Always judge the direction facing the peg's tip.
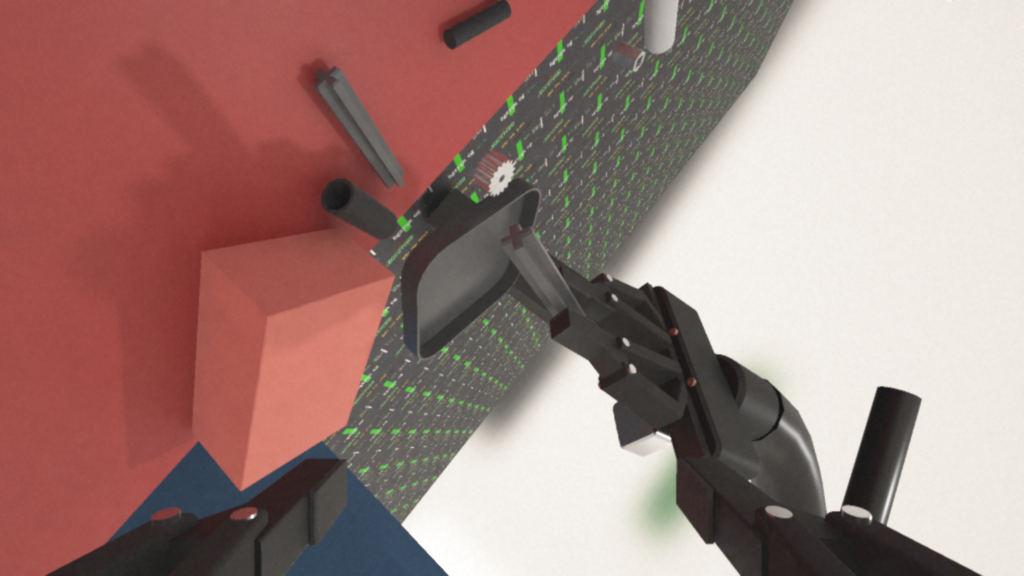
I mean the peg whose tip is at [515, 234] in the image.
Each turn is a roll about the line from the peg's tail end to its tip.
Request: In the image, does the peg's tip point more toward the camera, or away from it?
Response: Toward
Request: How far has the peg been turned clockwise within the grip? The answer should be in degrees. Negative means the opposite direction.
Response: -4.0
